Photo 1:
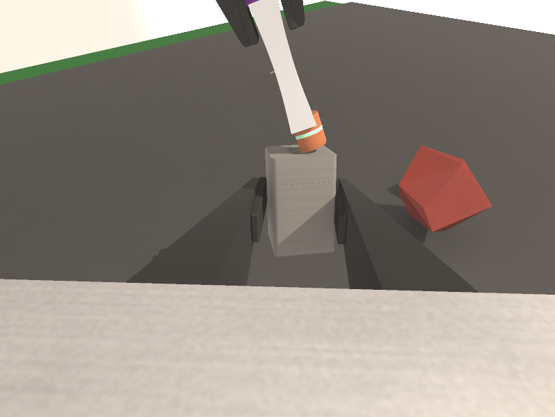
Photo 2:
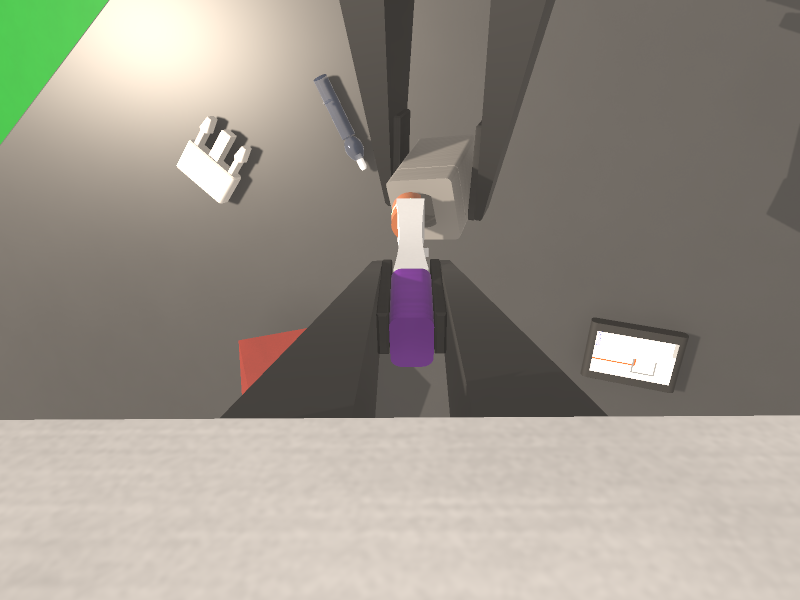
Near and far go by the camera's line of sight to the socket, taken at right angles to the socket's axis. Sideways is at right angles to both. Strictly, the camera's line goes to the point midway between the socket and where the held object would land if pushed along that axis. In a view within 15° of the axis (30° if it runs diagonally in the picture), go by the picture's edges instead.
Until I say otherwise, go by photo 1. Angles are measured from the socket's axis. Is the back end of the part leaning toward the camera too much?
Yes
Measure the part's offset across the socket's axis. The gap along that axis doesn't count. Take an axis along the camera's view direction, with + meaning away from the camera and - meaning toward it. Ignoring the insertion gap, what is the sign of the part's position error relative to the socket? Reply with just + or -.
-
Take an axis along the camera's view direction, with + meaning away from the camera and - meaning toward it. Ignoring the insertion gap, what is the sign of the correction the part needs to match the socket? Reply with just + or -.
+
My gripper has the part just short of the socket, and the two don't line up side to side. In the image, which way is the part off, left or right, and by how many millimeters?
Right, 4 mm
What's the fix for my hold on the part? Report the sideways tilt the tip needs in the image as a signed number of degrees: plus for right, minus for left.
-18°
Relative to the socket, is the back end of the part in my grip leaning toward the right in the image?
No
